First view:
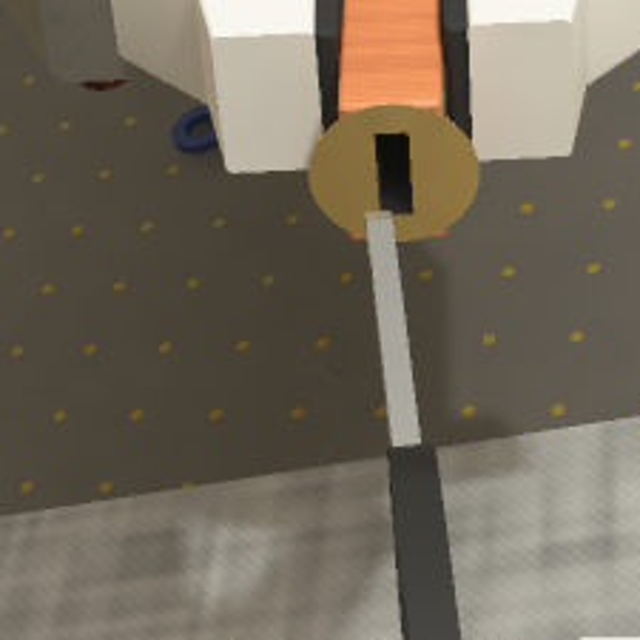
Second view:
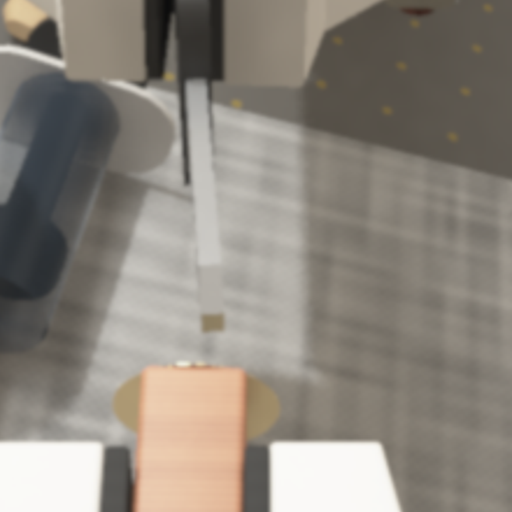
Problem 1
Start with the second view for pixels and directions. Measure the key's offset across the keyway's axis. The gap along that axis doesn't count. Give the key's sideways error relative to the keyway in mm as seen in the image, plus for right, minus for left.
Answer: +1.0 mm
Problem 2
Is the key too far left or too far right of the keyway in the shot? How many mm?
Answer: Right, 1.0 mm
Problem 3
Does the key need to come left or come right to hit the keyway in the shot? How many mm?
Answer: Left, 1.0 mm
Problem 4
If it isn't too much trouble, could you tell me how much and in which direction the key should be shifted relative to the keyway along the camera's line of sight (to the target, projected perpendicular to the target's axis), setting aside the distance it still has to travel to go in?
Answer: 1.0 mm away from the camera
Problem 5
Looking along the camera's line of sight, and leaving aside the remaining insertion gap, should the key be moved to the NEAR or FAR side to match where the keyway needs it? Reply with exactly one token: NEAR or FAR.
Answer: FAR
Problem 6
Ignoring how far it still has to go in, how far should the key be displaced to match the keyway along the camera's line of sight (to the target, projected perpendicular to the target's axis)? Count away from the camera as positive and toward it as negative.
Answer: +1.0 mm
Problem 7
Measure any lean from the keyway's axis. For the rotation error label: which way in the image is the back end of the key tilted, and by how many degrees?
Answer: Left, 5°
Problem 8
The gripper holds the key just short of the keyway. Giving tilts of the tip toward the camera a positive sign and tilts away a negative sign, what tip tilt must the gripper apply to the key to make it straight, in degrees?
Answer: -11°
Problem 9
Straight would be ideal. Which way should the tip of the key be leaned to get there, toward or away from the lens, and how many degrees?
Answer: Away from the lens, 11°
